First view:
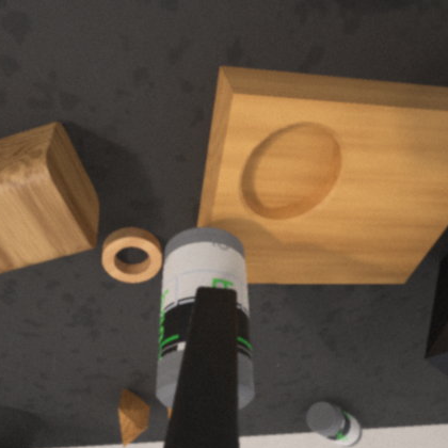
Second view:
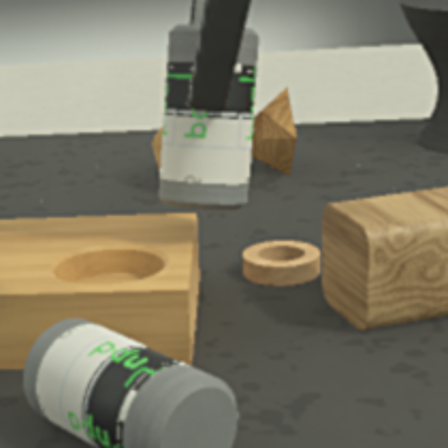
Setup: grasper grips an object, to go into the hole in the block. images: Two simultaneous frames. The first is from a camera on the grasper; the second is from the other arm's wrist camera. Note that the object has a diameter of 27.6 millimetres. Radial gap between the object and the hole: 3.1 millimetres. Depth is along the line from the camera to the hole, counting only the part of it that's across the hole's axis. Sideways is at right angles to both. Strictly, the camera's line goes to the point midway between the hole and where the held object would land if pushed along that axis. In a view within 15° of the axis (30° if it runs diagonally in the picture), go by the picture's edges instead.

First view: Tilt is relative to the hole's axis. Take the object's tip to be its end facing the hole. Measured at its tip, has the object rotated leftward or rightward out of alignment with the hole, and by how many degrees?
Rightward, 11°

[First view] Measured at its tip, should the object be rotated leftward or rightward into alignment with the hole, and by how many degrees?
Leftward, 11°

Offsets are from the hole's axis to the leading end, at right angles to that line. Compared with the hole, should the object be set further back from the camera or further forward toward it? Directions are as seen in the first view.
Further forward

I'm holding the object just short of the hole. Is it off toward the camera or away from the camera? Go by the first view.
It's off away from the camera.

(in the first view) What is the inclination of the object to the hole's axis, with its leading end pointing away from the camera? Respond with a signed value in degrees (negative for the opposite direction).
-8

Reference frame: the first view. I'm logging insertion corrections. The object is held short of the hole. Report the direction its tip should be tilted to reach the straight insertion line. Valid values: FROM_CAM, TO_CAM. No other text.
FROM_CAM

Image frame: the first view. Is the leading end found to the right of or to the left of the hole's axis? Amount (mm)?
left, 35.3 mm

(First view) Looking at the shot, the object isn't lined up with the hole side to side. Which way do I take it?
Right
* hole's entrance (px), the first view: (291, 179)
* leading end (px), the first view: (204, 250)
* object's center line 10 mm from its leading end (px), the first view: (204, 273)
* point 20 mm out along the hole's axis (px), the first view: (310, 213)
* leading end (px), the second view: (202, 206)
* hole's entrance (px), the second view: (109, 263)
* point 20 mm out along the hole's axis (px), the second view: (104, 199)
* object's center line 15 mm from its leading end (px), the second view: (205, 157)
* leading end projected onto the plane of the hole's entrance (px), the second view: (203, 236)
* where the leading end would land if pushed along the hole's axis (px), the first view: (200, 232)
